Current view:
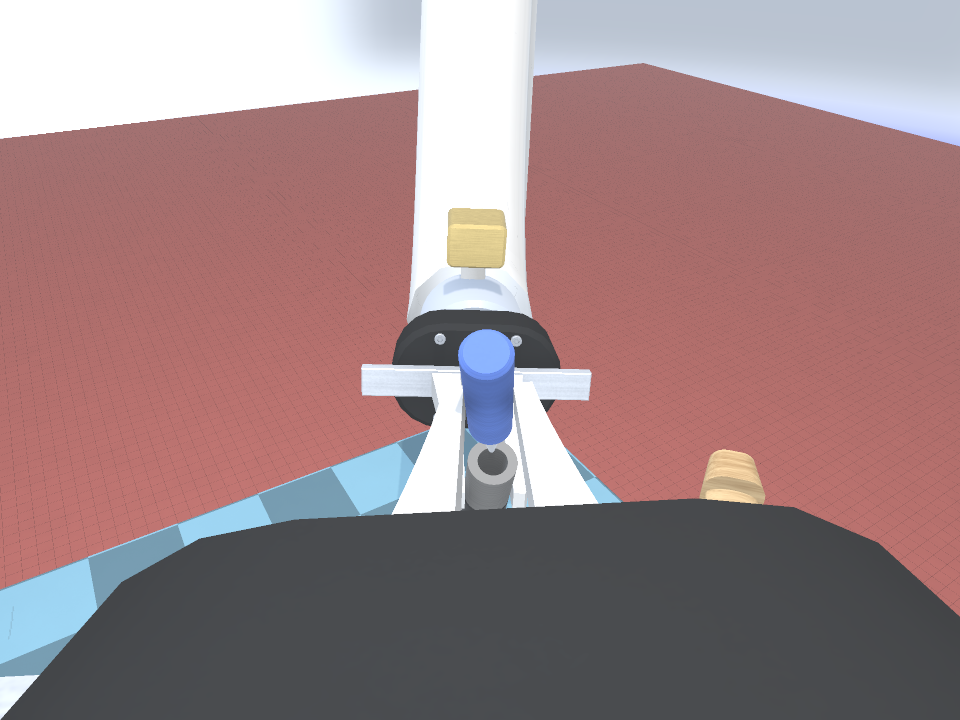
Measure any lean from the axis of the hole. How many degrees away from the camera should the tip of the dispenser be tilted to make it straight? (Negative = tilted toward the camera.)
-10°
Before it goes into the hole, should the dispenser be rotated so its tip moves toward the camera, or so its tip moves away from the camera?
It should be rotated so its tip moves toward the camera.
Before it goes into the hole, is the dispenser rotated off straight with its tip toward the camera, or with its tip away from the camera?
It's rotated with its tip away from the camera.
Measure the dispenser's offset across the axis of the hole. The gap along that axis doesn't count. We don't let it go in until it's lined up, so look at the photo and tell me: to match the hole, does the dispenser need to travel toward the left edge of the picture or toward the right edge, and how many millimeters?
Toward the right edge, 1.0 mm
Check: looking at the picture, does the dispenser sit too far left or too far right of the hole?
Too far left
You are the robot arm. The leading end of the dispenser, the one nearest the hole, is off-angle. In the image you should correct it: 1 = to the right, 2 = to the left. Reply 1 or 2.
2
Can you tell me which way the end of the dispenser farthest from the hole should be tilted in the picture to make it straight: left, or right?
Right
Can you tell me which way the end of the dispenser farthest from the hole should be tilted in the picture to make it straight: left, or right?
Right
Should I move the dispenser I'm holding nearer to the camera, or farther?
I should move it farther.
